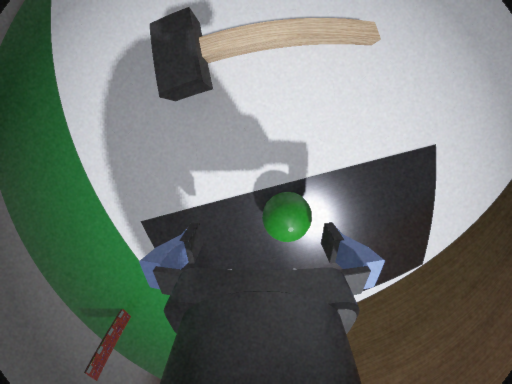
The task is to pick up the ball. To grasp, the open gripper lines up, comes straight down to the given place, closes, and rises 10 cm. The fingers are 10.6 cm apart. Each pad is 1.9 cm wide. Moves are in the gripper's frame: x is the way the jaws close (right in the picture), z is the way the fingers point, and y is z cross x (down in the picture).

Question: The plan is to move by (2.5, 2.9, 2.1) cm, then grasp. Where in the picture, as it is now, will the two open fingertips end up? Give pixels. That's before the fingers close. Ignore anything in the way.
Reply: (234, 247) and (335, 245)

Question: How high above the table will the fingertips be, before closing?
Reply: 3.1 cm

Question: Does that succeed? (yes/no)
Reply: no

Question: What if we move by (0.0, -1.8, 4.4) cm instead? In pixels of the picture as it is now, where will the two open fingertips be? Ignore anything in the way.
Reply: (211, 197) and (312, 197)
